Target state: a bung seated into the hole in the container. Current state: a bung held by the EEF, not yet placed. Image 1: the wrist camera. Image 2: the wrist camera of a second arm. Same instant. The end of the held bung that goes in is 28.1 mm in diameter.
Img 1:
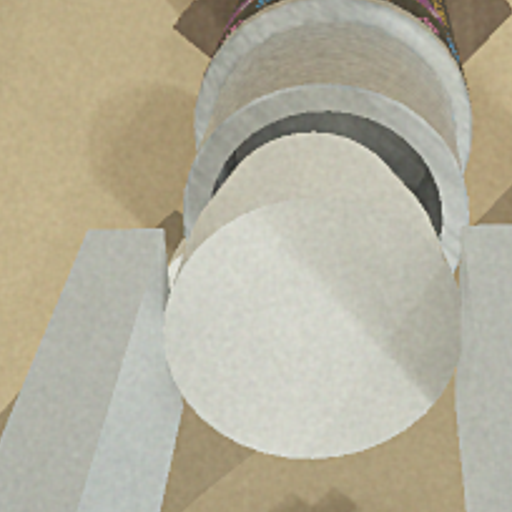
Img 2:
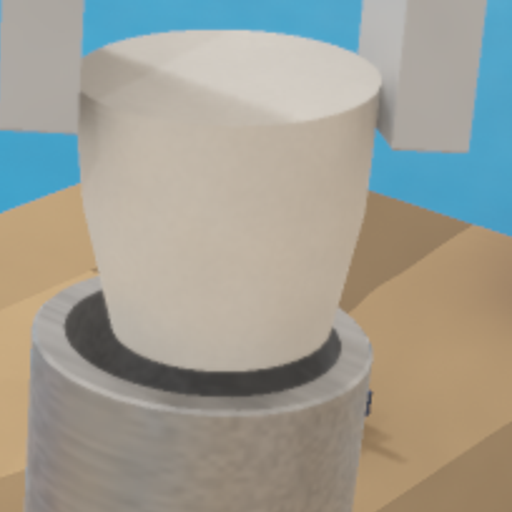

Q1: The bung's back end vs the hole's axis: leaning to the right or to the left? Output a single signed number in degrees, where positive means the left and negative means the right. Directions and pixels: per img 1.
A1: -4
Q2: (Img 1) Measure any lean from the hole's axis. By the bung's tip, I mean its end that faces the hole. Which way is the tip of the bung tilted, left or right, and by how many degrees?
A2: Left, 4 degrees
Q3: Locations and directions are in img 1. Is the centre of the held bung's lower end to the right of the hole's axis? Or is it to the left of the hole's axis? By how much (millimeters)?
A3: Left, 1.8 mm
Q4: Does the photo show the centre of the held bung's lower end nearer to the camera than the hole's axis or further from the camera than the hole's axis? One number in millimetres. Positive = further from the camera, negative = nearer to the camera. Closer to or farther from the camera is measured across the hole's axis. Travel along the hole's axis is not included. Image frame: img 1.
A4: -0.9
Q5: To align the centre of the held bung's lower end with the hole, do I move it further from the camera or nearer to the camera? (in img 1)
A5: Further
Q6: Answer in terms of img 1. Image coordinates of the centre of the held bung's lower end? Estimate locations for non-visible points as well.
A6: [312, 218]
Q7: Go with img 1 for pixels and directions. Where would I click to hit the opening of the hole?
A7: [326, 220]
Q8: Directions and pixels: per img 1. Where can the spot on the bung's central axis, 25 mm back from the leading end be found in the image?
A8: [315, 327]
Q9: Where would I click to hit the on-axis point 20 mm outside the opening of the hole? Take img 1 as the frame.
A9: [319, 302]
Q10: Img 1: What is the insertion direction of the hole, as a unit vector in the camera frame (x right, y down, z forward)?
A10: [-0.03, -0.34, 0.94]
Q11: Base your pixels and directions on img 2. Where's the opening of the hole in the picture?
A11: [203, 333]
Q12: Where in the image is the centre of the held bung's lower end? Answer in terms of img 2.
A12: [221, 323]
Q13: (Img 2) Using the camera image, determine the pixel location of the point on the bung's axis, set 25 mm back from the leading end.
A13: [226, 87]
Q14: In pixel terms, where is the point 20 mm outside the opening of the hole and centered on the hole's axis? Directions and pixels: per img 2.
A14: [219, 150]
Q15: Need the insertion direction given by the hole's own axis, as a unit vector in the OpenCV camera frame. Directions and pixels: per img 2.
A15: [-0.08, 0.87, 0.48]
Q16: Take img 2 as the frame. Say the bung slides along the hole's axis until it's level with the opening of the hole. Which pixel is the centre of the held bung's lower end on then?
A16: [219, 338]
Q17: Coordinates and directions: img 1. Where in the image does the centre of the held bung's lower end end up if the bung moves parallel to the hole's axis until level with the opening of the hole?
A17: [312, 212]
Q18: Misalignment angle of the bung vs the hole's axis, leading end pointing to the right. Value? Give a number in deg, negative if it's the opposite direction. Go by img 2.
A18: +4
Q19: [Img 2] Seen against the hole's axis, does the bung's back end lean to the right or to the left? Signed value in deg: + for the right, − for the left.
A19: -4
